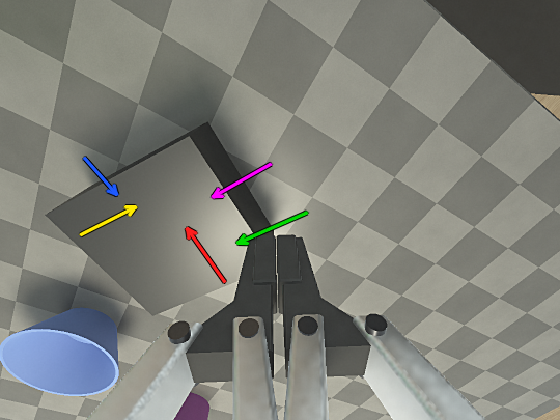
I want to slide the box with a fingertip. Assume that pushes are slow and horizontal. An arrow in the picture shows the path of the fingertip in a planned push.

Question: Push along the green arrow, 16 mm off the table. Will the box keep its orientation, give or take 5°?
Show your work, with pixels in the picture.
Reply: The push goes from (306, 212) to (238, 242).
In the picture, it goes mostly left.
The center of mass is at (178, 223). Projected to the push's height, it's at (183, 216).
The push's line passes below the center of mass.
Pushing left, below the center of mass, turns it clockwise.
Answer: No
